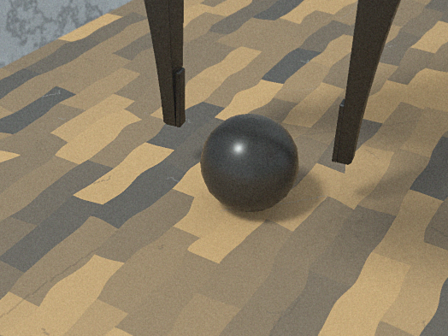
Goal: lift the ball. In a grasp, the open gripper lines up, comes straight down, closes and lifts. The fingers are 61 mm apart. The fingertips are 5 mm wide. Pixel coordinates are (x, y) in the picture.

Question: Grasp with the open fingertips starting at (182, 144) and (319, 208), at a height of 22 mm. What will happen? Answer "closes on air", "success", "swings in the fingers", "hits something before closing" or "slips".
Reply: slips
